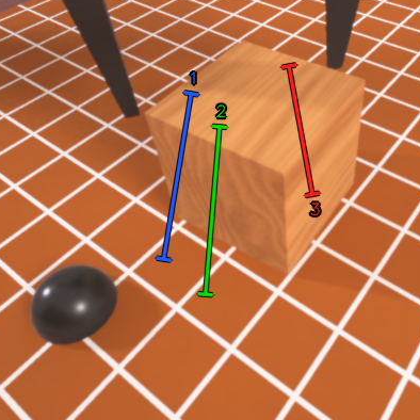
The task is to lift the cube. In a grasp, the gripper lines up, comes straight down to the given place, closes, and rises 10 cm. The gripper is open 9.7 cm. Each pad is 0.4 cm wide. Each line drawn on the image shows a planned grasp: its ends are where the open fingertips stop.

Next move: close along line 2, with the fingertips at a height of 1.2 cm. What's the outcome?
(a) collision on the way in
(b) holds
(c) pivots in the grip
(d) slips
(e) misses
d
